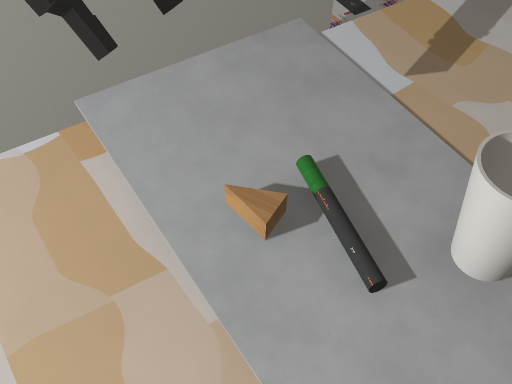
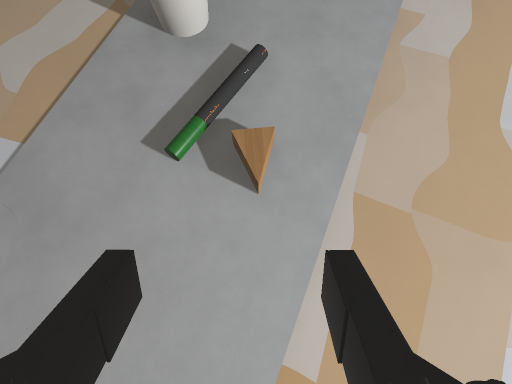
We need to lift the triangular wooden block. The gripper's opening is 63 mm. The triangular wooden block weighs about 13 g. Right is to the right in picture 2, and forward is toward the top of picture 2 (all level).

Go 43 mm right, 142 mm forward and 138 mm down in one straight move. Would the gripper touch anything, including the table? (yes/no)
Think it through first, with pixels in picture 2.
Path of the gripper's tip: [230, 274] to [295, 134]
Height above the table: 137 mm to -1 mm
After 158 mm, a finger hits the triangular wooden block at [245, 159].
Answer: yes
